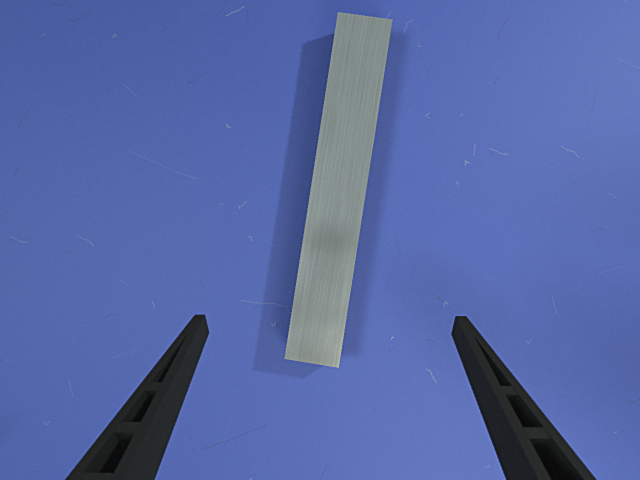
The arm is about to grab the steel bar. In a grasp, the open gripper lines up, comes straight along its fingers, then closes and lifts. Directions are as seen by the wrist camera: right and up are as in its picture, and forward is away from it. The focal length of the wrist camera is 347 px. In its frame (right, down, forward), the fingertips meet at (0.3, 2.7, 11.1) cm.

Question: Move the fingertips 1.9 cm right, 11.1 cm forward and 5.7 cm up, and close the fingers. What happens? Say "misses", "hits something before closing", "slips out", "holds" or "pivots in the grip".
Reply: holds

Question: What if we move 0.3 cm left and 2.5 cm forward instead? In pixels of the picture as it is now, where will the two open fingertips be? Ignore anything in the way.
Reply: (221, 308) and (421, 309)

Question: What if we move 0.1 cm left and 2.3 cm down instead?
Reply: (205, 393) and (451, 396)
